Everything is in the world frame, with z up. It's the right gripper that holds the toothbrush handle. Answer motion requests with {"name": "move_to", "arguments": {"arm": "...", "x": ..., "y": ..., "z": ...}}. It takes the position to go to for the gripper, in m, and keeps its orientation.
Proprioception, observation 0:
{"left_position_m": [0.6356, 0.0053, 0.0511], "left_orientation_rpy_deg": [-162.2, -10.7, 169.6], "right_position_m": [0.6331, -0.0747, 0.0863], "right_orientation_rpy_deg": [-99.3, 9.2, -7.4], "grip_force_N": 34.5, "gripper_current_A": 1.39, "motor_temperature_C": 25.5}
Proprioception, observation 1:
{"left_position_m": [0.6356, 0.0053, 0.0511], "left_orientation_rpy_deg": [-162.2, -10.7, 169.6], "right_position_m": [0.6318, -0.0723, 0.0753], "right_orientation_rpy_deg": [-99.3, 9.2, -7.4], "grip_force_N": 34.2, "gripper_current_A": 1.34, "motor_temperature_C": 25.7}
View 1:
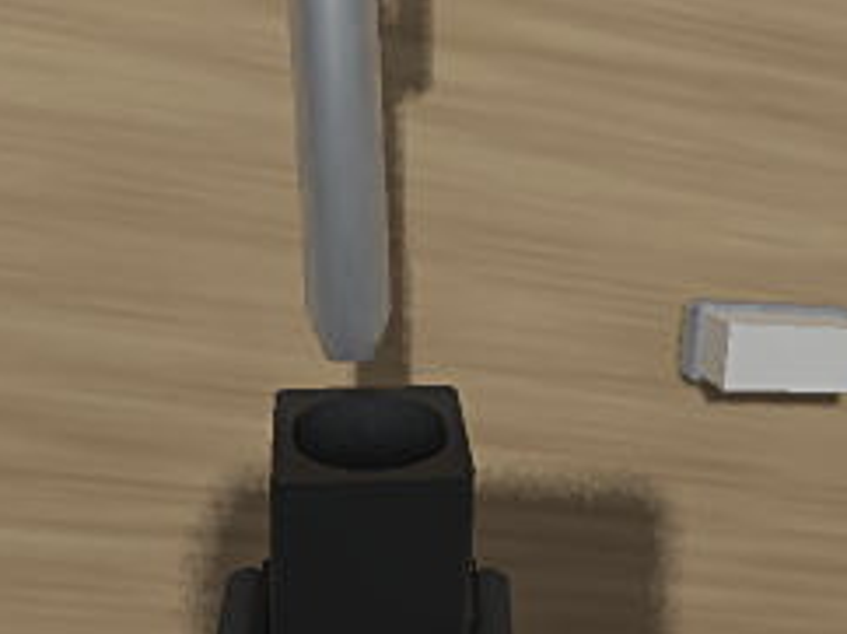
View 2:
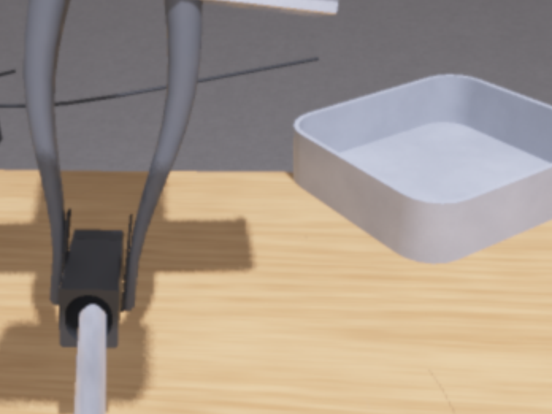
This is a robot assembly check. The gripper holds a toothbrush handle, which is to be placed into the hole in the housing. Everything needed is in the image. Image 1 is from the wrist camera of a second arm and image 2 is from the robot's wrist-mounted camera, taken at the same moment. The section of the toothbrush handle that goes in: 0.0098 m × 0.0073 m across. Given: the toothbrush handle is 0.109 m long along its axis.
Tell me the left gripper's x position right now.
0.6356 m
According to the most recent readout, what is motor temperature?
25.7 C
